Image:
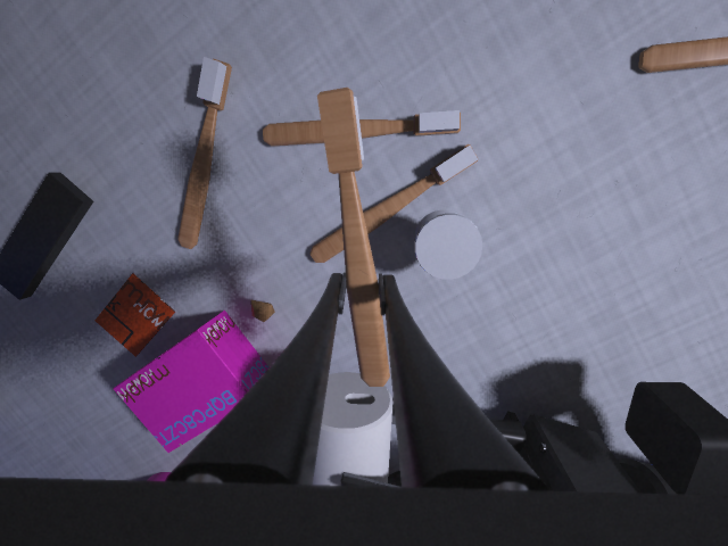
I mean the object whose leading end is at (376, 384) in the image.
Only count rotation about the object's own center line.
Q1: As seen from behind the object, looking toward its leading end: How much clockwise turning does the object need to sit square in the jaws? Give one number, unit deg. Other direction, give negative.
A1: -12
